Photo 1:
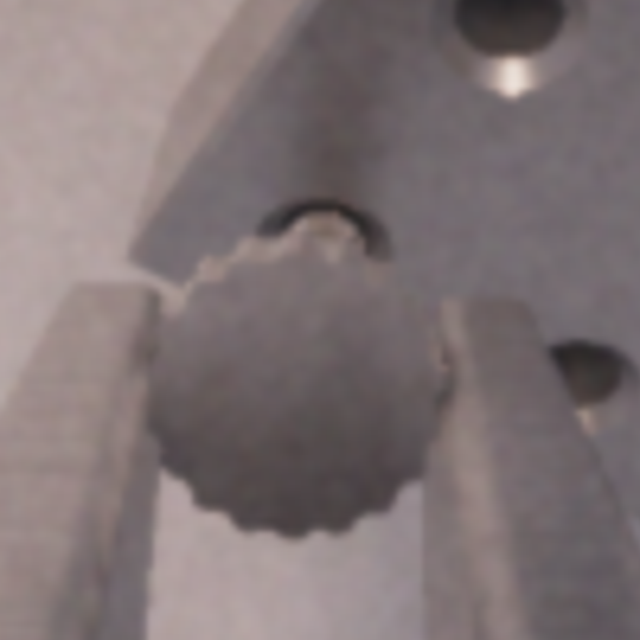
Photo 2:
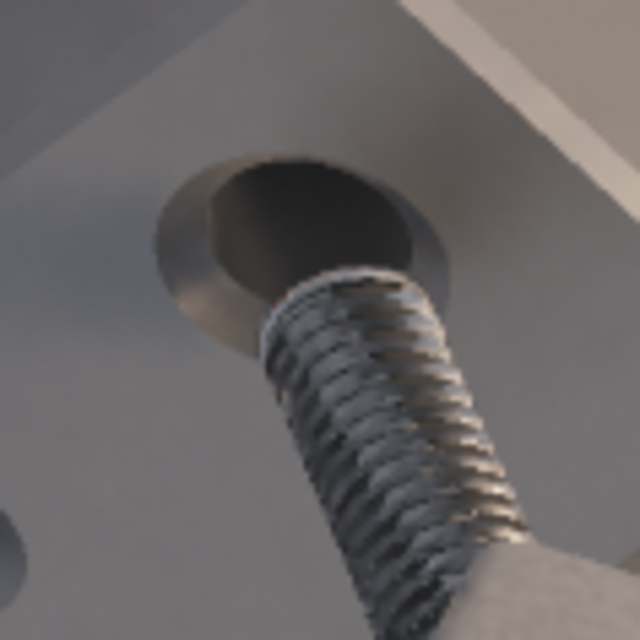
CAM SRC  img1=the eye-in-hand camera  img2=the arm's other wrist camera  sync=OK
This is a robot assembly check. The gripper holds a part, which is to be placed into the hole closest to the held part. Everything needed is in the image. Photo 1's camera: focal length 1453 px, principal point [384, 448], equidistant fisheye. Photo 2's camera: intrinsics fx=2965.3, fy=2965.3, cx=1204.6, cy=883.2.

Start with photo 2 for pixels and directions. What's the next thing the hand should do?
Swing the part's tail end 25° left and 4° closer to the camera, pivoting on its leading end. Move the part 2.0 mm left. Then slide it straight in.
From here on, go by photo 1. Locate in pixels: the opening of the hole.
[323, 253]
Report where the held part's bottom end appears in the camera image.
[322, 254]
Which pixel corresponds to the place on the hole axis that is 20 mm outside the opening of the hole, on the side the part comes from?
[301, 407]
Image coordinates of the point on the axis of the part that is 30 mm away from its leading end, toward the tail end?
[301, 357]
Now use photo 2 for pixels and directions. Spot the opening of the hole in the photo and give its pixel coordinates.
[304, 267]
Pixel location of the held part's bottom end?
[342, 323]
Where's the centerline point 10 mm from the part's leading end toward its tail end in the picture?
[416, 497]
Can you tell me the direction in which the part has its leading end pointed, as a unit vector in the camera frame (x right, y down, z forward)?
[-0.43, -0.83, 0.37]
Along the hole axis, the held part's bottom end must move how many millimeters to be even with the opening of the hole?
2.7 mm
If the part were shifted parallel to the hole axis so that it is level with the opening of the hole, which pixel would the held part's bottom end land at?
[348, 282]
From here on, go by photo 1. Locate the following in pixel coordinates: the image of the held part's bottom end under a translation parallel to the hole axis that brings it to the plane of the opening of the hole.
[325, 236]
